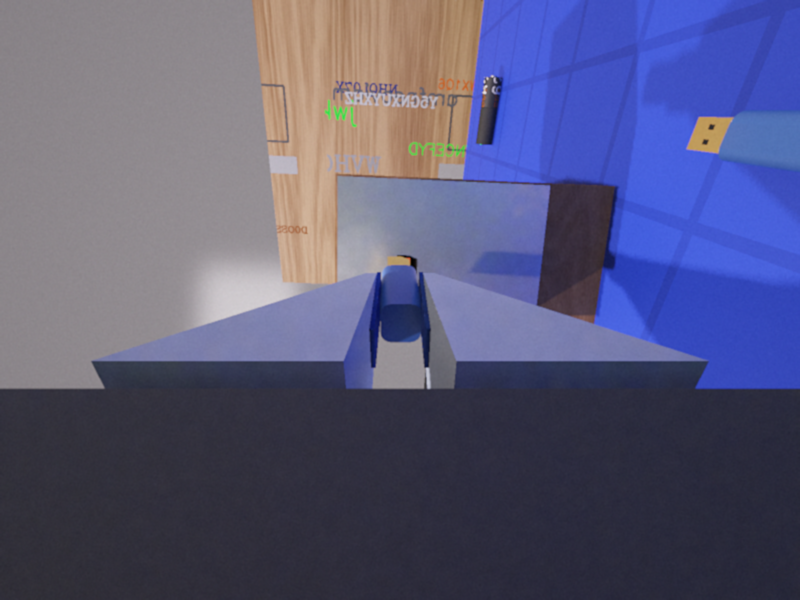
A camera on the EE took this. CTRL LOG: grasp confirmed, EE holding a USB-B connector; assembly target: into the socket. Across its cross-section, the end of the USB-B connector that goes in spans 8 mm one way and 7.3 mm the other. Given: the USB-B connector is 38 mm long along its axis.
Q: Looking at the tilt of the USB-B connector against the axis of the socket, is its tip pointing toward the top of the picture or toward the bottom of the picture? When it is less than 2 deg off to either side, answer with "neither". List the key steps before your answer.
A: Tip at [398, 267]
30 mm back along its center line: [400, 308]
If it were straight, that would be at [402, 279]
The difference has a component of 29.9 px toward the bottom of the picture
At about 3.75 px/mm, that's 29.9 / 3.75 = 8.0 mm
Its tail end leans asin(8.0 / 30) = 15° that way, so its tip points toward the top of the picture
Final answer: Up

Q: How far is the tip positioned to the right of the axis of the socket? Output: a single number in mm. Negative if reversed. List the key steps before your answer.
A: Tip at [398, 267], socket at [406, 266]
Gap along the axis ≈ 11.2 mm
Pushed straight in, it lands at [397, 264]
Its miss has a component of 9.6 px to the left
Scale that way ≈ 2.68 px/mm
Offset = 9.6 / 2.68 = 3.6 mm
Final answer: -3.6

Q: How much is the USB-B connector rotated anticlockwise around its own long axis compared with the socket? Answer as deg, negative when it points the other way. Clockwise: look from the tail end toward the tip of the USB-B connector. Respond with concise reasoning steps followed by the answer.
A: Across its tip, its midline runs from [387, 267] to [409, 267]
Matched to the socket, that would run from [387, 266] to [409, 267]
So it's rolled about 2° anticlockwise
Final answer: 2

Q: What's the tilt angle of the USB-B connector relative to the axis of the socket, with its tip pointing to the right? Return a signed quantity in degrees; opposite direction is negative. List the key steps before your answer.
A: Tip at [398, 267]
30 mm back along its center line: [400, 308]
If it were straight, that would be at [402, 279]
The difference has a component of 2.2 px to the left
At about 3.81 px/mm, that's 2.2 / 3.81 = 0.6 mm
Its tail end leans asin(0.6 / 30) = 1° that way, so its tip points to the right
Final answer: 1

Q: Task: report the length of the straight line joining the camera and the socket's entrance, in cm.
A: 13.3 cm
